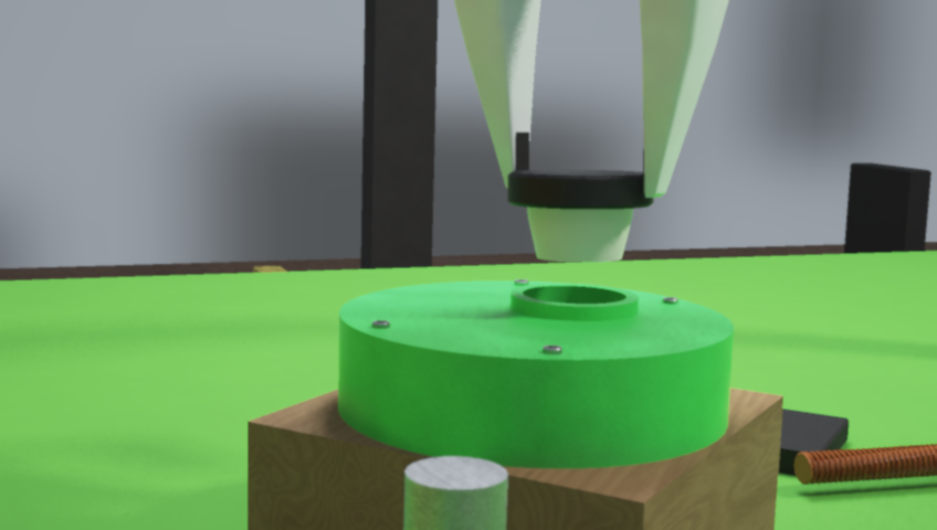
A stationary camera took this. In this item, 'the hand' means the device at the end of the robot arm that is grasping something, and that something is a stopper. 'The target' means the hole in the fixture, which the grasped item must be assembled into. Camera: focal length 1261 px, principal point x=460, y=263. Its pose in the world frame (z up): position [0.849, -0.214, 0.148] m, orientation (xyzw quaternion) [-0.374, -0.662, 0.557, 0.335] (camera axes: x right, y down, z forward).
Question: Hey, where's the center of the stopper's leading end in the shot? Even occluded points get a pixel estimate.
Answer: x=579, y=257
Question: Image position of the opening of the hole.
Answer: x=574, y=294
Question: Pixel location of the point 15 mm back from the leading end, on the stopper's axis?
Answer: x=580, y=208
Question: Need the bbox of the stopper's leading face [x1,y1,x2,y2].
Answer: [537, 253, 621, 262]
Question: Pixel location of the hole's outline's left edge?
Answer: x=522, y=292
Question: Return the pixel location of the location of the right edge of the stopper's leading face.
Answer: x=621, y=258
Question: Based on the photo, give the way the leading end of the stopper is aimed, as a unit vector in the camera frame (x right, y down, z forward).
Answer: [-0.01, 0.99, 0.11]
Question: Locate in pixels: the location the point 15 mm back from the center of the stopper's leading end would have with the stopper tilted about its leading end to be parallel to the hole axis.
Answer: x=581, y=209
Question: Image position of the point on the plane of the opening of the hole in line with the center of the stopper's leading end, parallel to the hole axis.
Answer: x=577, y=295
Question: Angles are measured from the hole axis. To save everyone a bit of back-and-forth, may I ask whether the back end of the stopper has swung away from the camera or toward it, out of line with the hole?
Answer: Away
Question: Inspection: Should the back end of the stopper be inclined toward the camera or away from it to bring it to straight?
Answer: The back end should be inclined 2° toward the camera.
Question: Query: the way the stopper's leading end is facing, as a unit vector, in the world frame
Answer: [0.03, 0.04, -1.00]
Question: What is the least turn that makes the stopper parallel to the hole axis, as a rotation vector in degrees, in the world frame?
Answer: [-2, 2, 0]
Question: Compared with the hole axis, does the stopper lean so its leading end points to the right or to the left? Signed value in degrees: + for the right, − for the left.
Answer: 1
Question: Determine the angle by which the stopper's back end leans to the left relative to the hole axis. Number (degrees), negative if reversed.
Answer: 1
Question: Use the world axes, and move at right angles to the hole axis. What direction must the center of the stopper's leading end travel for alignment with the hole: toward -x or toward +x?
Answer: -x
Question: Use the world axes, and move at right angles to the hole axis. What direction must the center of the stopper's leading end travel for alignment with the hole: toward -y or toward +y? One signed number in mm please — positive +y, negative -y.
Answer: -1.8
